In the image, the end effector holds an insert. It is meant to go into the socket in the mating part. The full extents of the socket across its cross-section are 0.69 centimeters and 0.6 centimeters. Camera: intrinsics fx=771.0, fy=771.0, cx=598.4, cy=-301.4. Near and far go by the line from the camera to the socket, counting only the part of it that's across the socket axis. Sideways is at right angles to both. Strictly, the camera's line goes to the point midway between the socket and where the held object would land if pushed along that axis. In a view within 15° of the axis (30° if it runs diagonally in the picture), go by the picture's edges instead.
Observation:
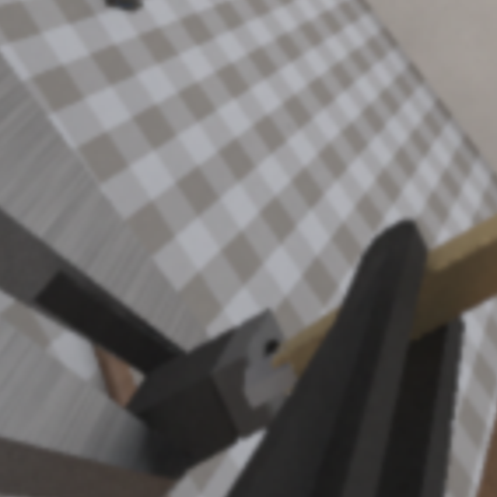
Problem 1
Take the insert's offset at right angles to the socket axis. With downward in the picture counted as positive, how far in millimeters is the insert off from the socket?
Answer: +1.6 mm
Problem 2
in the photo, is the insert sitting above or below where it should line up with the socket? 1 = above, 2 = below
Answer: 2
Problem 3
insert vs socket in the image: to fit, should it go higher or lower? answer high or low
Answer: high
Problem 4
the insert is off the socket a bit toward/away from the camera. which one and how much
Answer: toward, 7.2 mm
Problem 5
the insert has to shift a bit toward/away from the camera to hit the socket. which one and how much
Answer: away, 7.2 mm
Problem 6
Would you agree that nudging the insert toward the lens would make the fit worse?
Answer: Yes
